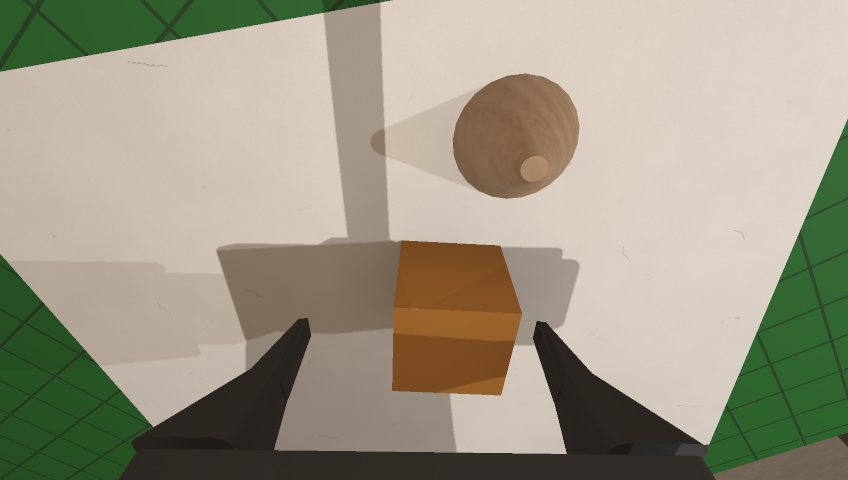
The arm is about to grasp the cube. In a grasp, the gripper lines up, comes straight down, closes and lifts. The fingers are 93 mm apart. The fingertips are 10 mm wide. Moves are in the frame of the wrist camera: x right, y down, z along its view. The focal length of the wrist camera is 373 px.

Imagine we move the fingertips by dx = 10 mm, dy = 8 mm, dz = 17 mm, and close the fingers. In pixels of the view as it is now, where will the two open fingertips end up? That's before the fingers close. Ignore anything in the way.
[343, 334] and [545, 337]

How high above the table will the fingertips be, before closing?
21 mm

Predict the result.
It's held firmly, and lifts cleanly.
